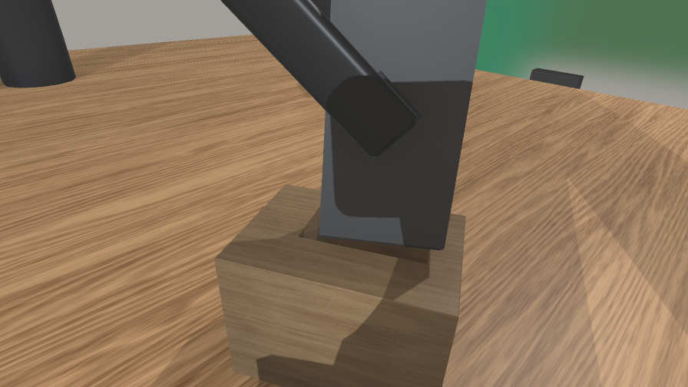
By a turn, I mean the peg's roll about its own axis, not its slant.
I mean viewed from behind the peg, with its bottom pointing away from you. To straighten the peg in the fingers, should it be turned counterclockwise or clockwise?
clockwise
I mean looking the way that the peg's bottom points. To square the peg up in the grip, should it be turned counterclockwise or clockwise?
clockwise
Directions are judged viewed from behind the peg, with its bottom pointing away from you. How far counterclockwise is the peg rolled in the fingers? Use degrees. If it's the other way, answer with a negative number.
10
